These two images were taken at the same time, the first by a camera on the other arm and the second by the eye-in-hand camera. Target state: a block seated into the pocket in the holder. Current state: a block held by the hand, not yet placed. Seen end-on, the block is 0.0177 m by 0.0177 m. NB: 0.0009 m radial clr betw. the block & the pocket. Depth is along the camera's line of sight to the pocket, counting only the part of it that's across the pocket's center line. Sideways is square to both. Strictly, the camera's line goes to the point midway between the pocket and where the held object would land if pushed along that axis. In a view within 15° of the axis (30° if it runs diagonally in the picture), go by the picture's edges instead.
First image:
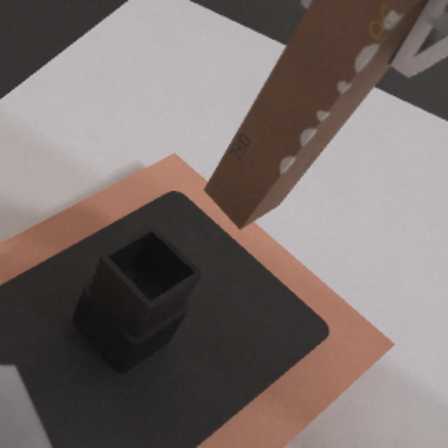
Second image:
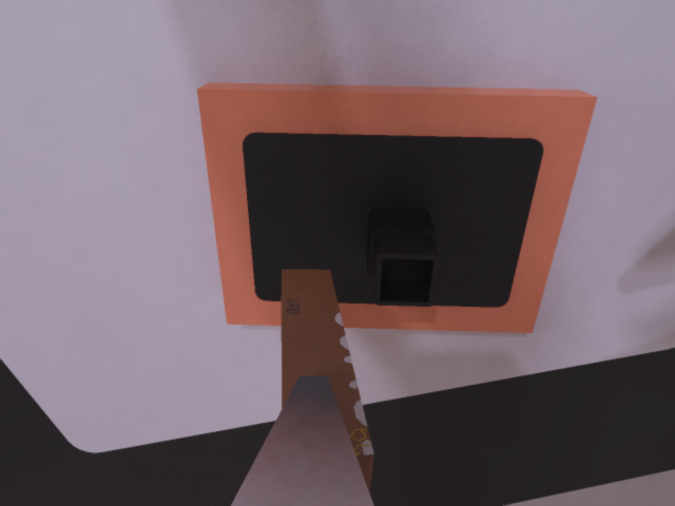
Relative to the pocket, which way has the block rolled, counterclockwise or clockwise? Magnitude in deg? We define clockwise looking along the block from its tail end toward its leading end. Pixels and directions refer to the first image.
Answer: clockwise, 3°

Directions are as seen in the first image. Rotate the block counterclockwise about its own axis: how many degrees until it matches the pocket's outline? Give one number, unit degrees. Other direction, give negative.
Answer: 3

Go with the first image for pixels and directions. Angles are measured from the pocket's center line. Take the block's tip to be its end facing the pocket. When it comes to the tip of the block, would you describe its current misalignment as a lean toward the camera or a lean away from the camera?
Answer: Away

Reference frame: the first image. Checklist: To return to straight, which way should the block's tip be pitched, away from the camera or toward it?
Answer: The tip should be pitched 10° toward the camera.

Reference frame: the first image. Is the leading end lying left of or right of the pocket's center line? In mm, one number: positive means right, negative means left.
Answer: 15.0

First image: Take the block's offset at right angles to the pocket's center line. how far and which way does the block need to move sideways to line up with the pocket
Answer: 15.0 mm left

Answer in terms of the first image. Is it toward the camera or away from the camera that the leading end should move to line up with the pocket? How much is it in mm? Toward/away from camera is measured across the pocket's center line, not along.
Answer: toward, 35.3 mm

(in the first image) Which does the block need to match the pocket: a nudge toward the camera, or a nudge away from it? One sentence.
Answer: It needs a nudge toward the camera.

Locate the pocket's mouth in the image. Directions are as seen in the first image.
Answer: (151,264)

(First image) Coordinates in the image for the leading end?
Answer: (240,198)

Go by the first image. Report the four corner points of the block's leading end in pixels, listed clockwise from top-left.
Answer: (204,191), (242,169), (277,205), (239,229)

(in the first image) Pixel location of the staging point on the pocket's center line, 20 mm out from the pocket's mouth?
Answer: (170,223)

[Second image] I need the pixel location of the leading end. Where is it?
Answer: (305,290)

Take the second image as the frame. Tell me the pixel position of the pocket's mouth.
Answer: (406,281)

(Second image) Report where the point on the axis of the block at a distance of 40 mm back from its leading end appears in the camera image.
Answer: (312,353)

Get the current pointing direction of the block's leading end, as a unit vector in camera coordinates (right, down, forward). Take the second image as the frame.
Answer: [-0.11, -0.39, 0.92]

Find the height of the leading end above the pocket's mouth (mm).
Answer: 8.4 mm

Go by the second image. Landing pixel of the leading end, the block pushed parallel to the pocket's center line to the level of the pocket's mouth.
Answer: (307,278)

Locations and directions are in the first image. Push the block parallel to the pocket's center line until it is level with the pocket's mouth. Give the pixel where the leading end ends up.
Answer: (231,214)

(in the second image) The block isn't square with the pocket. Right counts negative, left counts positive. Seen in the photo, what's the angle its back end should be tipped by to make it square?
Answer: 8°

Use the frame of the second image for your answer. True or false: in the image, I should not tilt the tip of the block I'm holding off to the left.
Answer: True
